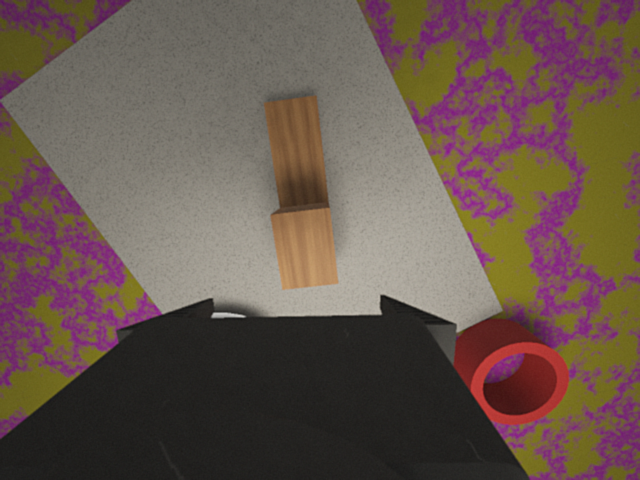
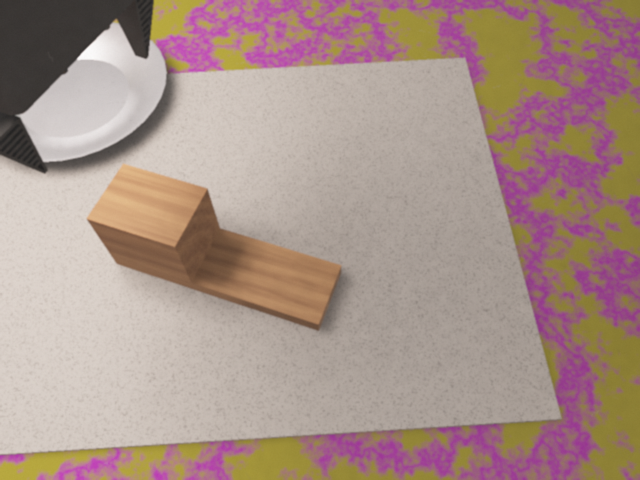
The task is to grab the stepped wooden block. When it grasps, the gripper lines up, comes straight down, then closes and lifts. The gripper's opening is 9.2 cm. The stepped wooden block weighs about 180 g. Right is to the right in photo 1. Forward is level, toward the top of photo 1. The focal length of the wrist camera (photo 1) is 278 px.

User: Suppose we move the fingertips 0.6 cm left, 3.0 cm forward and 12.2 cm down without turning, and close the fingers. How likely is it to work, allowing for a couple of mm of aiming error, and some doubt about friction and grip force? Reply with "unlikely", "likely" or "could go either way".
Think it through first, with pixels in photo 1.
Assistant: Open fingertips: (253, 219) and (349, 216)
Their height above the table: 3.5 cm
Way in: clear.
The fingers overlap it by 3.0 cm from their tips.
Width at the pads: 5.2 cm
Once gripped, the pads press on it head-on.
Weight: about 180 g
Center of mass: (305, 222), 0.6 cm horizontally from the middle of where it's gripped
The pads can hold that.
Answer: likely

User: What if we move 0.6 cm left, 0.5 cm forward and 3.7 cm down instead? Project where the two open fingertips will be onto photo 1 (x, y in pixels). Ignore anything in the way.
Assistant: (224, 273) and (359, 270)

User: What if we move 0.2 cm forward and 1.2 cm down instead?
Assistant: (221, 292) and (375, 289)
